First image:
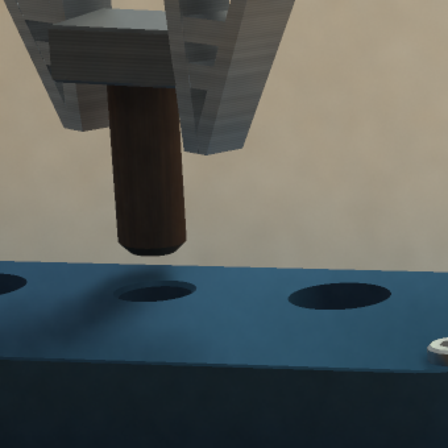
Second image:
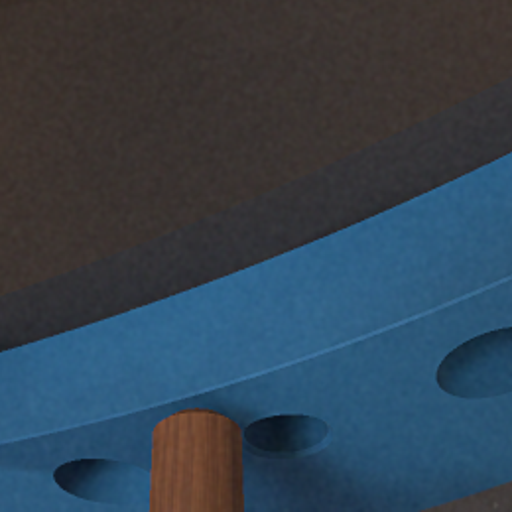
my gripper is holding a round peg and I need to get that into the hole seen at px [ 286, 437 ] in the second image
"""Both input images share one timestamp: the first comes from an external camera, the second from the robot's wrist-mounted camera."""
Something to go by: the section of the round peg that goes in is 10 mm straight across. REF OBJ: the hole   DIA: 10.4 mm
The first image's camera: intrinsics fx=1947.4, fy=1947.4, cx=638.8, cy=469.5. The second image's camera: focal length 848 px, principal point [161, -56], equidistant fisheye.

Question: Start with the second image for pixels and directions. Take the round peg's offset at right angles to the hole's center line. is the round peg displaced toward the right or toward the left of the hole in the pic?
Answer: toward the left
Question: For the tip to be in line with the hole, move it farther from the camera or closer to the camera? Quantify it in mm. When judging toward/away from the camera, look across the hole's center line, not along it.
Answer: Farther, 8.6 mm
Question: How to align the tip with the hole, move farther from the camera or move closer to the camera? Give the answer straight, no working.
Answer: Farther
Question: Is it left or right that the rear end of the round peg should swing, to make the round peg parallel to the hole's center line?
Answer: Left
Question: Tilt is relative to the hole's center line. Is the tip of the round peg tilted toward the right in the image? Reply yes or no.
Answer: no
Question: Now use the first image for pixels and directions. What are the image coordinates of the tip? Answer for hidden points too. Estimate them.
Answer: [153, 250]
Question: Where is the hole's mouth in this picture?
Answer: [155, 290]
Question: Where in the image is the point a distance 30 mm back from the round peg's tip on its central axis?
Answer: [139, 49]
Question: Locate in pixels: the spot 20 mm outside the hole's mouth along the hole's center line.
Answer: [140, 153]
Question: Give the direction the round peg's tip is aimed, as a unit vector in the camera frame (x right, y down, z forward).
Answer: [-0.02, 0.93, 0.36]
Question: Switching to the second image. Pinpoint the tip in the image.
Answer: [197, 423]
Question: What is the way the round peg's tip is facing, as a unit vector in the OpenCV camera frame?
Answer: [0.03, -0.44, 0.90]
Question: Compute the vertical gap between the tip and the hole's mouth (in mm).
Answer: 2.7 mm
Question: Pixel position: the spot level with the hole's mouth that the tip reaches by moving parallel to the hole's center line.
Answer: [198, 404]
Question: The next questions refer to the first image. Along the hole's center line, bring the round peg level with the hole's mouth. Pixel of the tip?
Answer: [154, 268]
